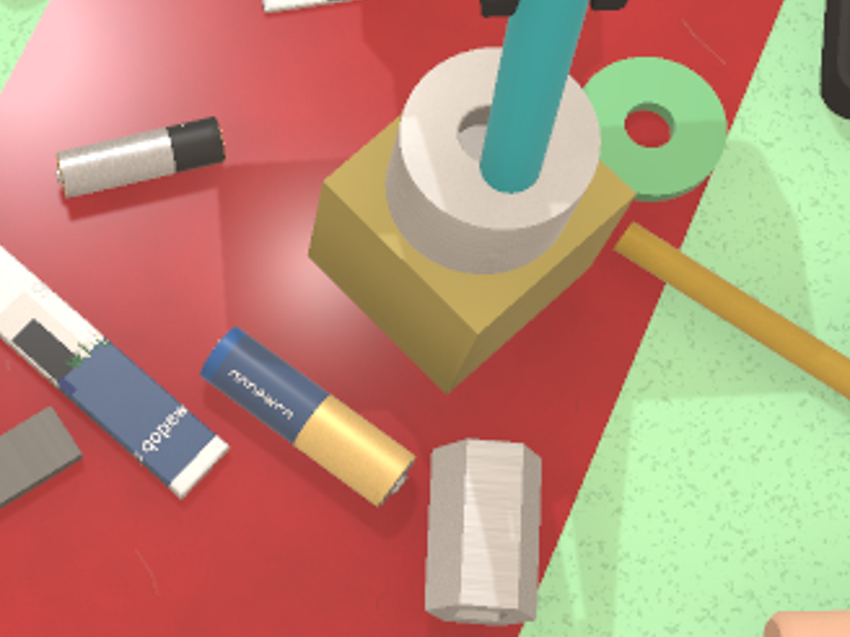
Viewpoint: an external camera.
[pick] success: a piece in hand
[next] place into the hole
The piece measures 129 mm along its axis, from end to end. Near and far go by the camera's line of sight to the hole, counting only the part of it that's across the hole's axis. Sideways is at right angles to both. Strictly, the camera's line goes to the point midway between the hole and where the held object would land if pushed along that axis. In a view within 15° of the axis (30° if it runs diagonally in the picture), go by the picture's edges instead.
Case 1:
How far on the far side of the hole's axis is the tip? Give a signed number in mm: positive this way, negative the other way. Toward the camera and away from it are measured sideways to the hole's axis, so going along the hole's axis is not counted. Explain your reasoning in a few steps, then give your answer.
Tip at (510,165), hole at (489,133)
Gap along the axis ≈ 0.8 mm
Pushed straight in, it lands at (509,167)
Its miss has a component of 24.2 px towards the camera
Scale that way ≈ 3.6 px/mm
Offset = 24.2 / 3.6 = 6.7 mm
Answer: -6.7
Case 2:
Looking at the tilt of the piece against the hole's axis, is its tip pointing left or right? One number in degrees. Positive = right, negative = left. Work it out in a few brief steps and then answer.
Tip at (510,165)
50 mm back along its center line: (532,72)
If it were straight, that would be at (553,70)
The difference has a component of 17.8 px left
At about 4.5 px/mm, that's 17.8 / 4.5 = 4.0 mm
Its rear end leans asin(4.0 / 50) = 5° that way, so its tip points right
Answer: 5
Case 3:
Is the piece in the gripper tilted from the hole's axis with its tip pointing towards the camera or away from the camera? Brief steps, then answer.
Tip at (510,165)
50 mm back along its center line: (532,72)
If it were straight, that would be at (553,70)
The difference has a component of 8.6 px towards the camera
At about 4.02 px/mm, that's 8.6 / 4.02 = 2.1 mm
Its rear end leans asin(2.1 / 50) = 2° that way, so its tip points away from the camera
Answer: away
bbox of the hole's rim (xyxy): [459, 105, 520, 161]
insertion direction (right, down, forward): [0.04, 0.26, 0.96]
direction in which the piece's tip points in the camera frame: [0.13, 0.26, 0.96]
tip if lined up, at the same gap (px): (490,132)
